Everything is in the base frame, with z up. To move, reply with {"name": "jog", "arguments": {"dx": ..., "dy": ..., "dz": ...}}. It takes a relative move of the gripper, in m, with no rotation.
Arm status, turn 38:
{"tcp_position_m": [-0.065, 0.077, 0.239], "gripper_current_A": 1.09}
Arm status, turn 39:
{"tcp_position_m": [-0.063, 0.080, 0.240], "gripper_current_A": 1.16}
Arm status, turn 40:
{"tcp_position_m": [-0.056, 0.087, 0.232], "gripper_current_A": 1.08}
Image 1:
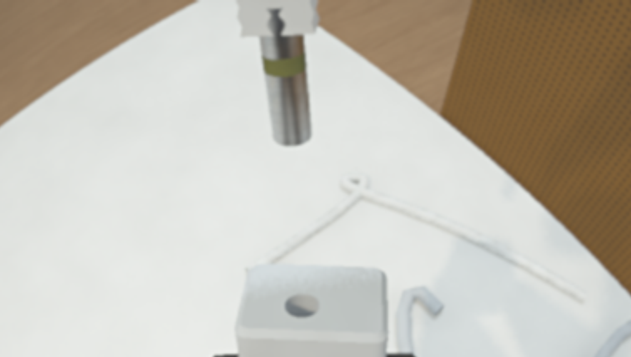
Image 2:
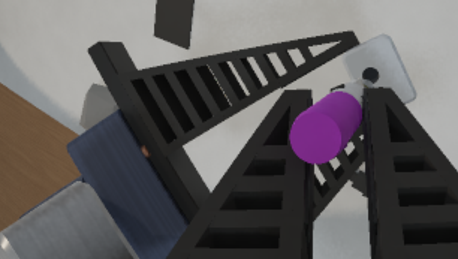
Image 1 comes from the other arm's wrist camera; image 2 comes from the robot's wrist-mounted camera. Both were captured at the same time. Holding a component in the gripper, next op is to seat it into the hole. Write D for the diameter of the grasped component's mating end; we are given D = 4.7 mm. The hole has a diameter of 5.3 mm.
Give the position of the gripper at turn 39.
[-0.063, 0.080, 0.240]
